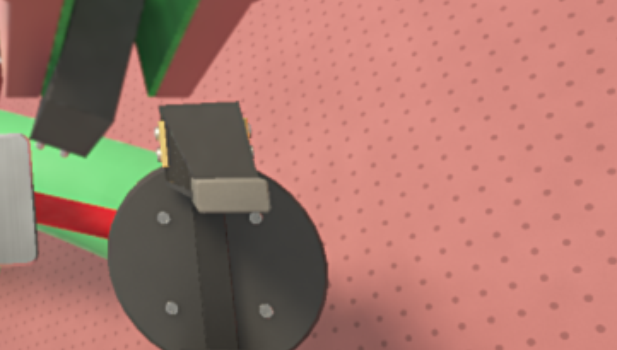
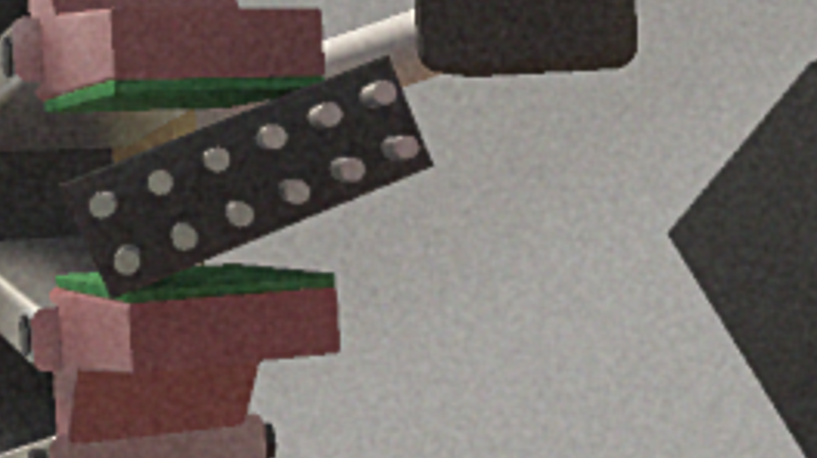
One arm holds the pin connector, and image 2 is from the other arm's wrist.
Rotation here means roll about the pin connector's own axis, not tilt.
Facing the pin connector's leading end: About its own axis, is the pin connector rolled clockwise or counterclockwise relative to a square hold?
counterclockwise
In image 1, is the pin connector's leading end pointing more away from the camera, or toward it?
away
